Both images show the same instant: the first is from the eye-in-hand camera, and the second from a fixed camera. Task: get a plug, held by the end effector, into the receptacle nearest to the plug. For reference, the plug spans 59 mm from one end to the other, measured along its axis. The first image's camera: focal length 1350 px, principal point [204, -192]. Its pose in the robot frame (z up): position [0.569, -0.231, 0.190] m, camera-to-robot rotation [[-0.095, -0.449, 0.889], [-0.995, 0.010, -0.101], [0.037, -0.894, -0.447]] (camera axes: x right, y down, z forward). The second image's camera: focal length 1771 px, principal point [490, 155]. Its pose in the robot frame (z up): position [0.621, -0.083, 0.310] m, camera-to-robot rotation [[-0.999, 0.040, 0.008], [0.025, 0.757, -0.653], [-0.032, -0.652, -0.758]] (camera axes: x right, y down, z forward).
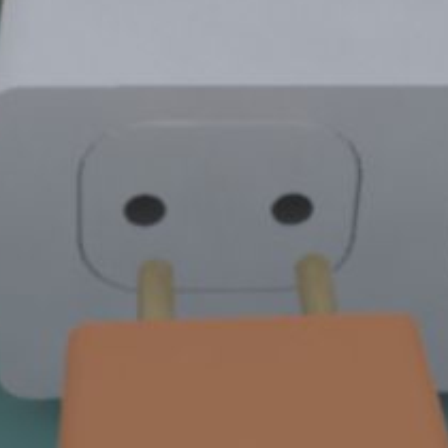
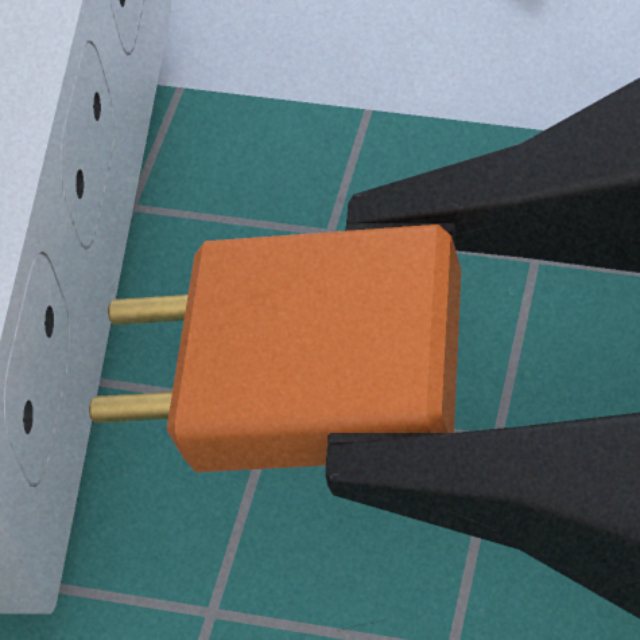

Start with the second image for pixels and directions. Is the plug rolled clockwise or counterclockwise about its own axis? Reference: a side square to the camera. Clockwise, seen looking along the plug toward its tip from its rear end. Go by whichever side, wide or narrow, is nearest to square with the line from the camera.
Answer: clockwise

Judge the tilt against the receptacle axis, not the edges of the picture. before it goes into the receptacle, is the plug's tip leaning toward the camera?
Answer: no

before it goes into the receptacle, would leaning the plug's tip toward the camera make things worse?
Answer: no

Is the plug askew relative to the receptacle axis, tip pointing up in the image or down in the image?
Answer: down
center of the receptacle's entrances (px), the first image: [218, 209]
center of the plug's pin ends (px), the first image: [234, 268]
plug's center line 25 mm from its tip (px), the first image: [248, 425]
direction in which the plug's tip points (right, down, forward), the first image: [-0.04, -0.34, 0.94]
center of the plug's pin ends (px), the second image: [102, 360]
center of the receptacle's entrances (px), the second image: [39, 368]
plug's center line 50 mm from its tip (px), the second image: [397, 341]
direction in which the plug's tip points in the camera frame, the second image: [-0.99, 0.08, 0.14]
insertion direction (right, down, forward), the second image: [-1.00, 0.01, 0.04]
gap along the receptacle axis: 11 mm
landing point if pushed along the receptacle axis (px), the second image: [39, 360]
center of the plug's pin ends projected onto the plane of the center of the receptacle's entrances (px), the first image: [228, 206]

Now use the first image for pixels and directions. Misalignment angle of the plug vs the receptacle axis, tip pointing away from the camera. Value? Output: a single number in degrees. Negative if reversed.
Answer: 7

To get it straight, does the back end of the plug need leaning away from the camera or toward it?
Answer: Away from the camera
